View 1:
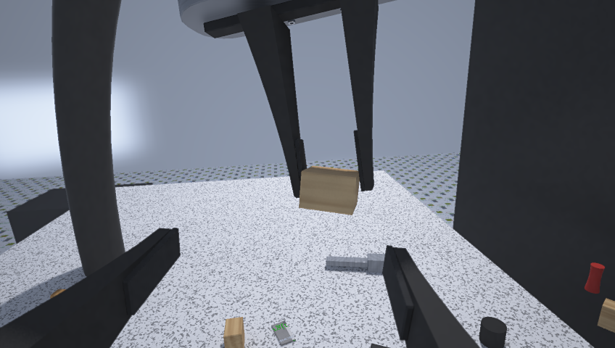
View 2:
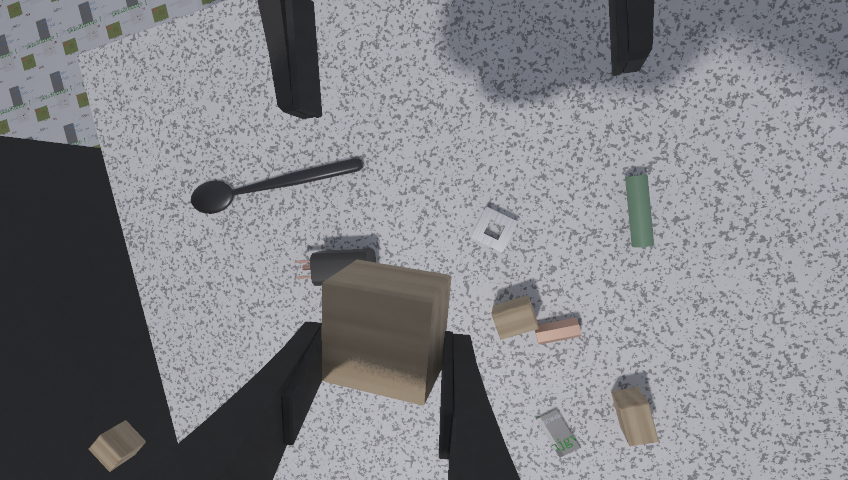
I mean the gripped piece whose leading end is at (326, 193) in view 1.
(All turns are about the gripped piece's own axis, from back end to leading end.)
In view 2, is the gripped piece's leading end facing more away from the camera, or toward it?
toward
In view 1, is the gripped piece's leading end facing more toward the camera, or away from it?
toward
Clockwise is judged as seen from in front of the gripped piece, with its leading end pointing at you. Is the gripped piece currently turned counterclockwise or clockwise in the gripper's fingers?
clockwise
